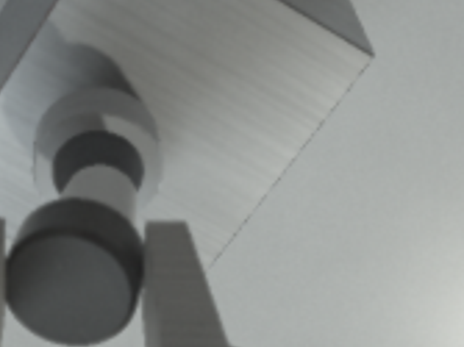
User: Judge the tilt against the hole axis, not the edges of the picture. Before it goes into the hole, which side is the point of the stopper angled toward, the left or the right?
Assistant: It's angled toward the right.

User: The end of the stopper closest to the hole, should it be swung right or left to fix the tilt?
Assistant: It should be swung left.

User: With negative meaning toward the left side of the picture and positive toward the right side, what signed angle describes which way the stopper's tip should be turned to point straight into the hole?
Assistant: -10°
